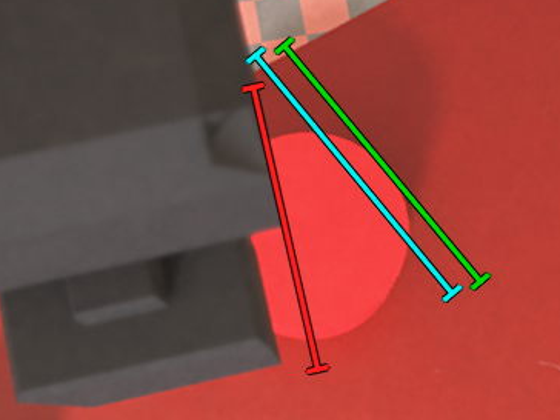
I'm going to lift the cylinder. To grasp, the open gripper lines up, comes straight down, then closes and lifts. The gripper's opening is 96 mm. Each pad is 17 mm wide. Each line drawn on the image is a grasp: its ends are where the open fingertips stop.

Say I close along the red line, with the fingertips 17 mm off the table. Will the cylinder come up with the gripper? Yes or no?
Yes
